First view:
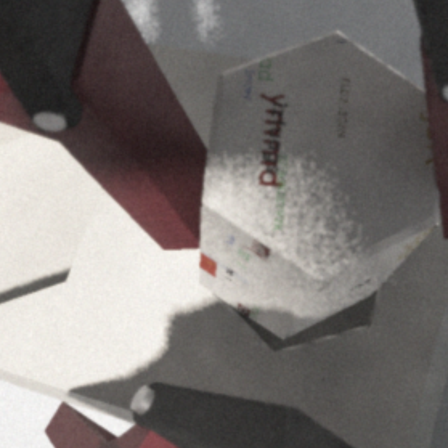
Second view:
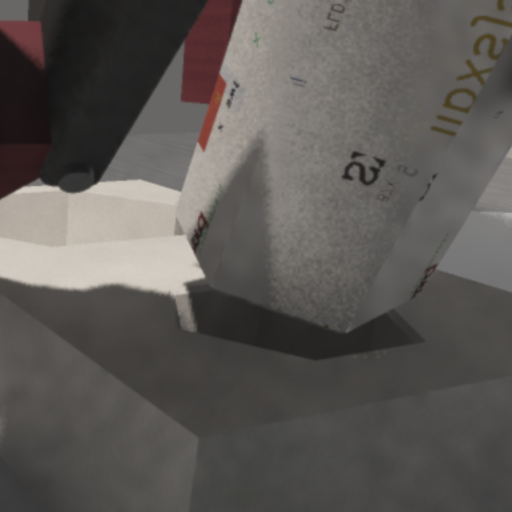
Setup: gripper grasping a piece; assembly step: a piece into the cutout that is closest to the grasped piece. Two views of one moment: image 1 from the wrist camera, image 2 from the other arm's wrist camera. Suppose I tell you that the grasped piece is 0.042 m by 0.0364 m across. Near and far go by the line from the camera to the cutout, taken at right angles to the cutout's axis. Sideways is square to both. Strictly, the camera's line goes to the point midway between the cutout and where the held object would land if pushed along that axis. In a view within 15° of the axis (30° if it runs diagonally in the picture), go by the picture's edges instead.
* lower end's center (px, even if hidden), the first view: [287, 242]
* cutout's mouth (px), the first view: [301, 260]
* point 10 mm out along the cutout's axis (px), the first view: [291, 242]
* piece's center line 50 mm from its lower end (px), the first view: [324, 153]
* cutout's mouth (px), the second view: [286, 312]
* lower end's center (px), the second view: [290, 258]
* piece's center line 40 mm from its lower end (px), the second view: [403, 12]
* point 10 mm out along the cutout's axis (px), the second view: [296, 256]
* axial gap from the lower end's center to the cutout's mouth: 9 mm
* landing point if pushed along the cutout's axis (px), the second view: [282, 310]
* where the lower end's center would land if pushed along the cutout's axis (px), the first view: [297, 259]
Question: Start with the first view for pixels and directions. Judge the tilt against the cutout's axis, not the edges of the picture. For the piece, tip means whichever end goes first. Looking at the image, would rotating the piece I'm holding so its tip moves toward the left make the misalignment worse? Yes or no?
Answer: Yes
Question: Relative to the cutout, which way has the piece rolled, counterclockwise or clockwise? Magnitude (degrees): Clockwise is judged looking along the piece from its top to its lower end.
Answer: counterclockwise, 15°
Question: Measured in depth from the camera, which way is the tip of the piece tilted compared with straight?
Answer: Away from the camera
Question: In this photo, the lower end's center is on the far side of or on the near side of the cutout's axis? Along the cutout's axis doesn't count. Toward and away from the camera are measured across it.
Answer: far side
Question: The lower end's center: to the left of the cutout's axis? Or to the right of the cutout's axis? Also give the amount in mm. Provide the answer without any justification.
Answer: left, 1 mm
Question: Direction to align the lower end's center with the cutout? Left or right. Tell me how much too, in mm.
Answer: right, 1 mm
